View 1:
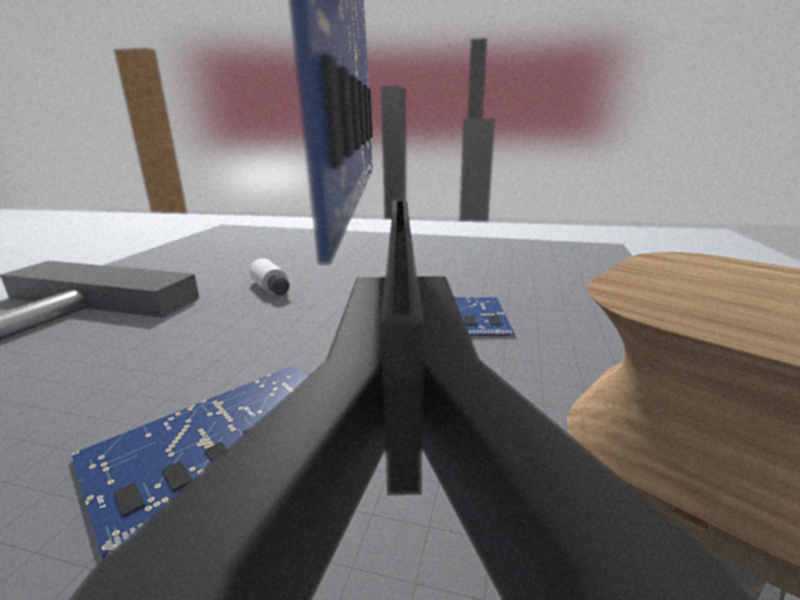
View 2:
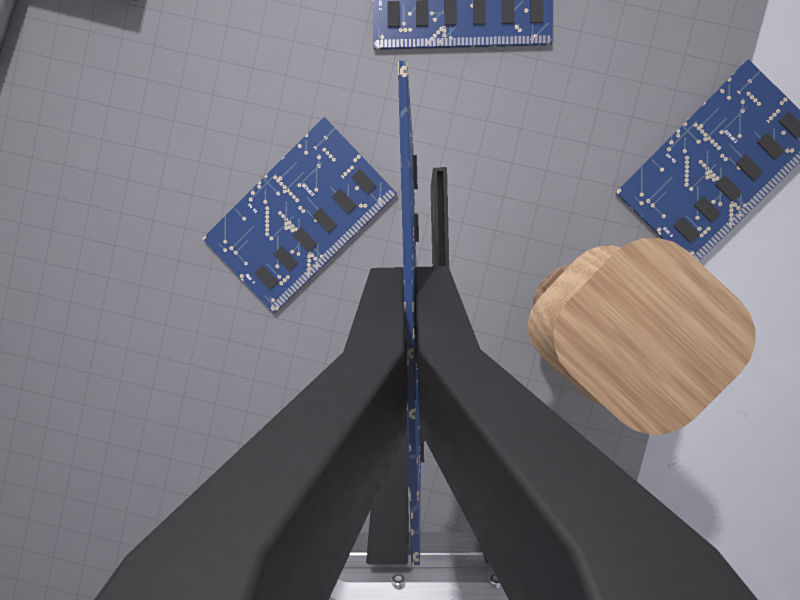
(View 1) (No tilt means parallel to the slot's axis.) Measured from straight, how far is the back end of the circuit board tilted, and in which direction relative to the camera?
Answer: 2°, toward the camera
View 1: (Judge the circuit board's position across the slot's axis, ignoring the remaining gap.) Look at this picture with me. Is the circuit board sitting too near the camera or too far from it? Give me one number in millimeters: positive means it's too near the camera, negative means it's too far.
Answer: -5 mm
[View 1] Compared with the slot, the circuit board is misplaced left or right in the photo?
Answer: Left
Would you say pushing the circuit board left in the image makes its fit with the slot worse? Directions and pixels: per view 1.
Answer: Yes
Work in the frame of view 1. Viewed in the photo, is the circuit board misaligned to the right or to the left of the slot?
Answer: Left
